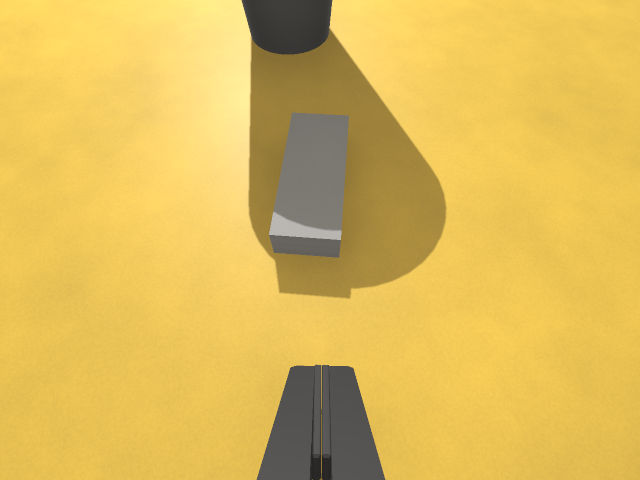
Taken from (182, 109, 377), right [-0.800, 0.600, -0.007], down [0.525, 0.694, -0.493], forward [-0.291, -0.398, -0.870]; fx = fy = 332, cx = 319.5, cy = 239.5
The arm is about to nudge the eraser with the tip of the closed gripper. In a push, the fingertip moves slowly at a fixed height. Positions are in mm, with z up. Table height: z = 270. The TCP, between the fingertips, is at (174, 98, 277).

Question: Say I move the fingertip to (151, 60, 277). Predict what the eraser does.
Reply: It slides along with almost no turn.

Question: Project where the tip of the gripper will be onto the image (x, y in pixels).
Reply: (307, 237)
